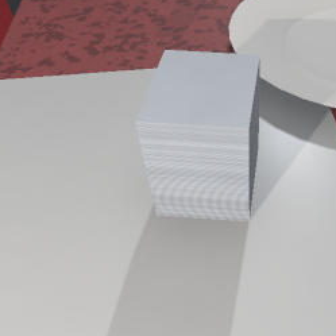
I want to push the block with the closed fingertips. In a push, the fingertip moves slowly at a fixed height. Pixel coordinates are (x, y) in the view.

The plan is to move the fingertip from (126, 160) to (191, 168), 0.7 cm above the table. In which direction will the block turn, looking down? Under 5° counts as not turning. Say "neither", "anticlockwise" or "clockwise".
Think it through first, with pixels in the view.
In the view, it goes mostly right.
The center of mass is at (207, 136). Projected to the push's height, it's at (210, 171).
The push's line passes through the center of mass.
Pushing right, through the center of mass, slides it with almost no turn.
Answer: neither
